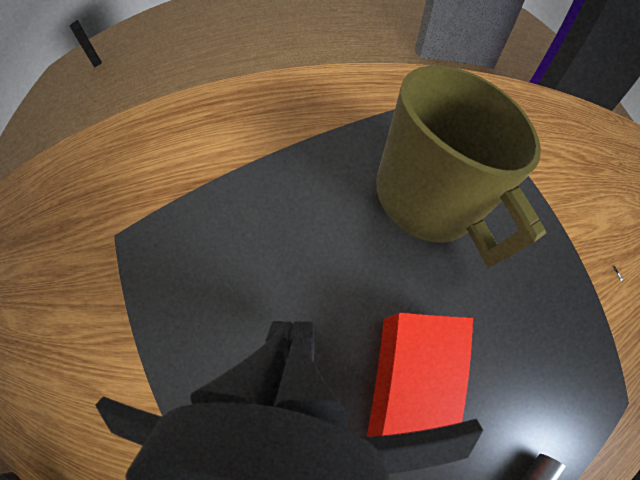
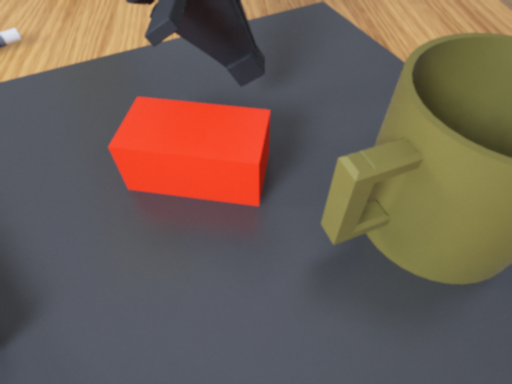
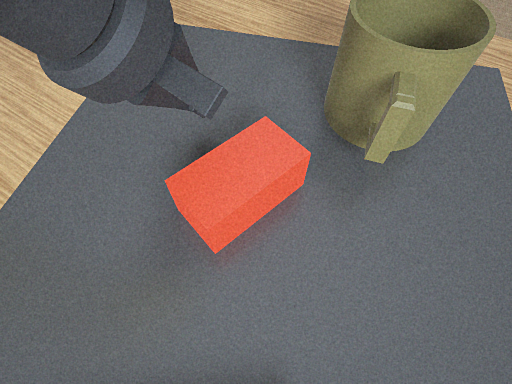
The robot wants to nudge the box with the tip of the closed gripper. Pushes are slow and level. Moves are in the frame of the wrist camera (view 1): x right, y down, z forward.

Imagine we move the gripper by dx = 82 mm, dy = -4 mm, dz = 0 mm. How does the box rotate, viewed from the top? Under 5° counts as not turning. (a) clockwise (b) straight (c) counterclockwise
a
